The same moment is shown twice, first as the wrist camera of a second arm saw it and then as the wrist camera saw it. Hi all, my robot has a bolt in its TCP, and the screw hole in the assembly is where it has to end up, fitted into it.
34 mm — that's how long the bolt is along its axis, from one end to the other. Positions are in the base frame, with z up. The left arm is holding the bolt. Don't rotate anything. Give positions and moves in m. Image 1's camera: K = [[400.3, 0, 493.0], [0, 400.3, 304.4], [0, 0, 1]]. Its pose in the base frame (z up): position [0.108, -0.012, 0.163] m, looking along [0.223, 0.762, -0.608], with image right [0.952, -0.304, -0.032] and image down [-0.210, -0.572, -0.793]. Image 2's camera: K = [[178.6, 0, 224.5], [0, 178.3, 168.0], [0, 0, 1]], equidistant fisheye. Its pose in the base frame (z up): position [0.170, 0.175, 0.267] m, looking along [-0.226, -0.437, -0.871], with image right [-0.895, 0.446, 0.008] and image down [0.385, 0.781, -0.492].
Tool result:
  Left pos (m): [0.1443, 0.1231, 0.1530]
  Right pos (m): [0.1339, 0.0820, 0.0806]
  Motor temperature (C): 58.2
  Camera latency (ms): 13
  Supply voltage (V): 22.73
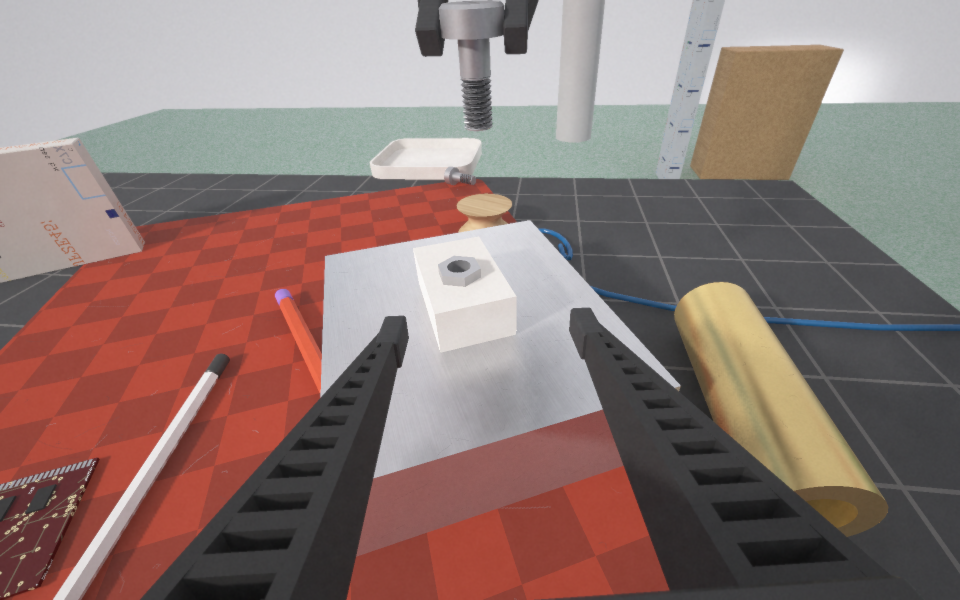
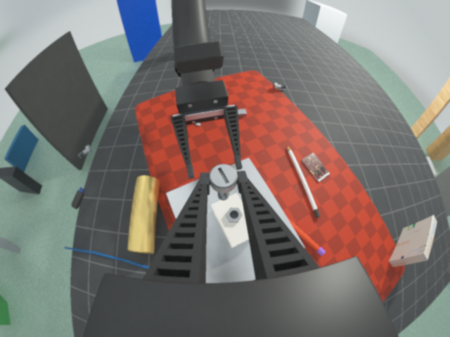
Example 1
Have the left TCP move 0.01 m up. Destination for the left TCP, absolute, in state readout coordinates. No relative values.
[0.1443, 0.1231, 0.1630]
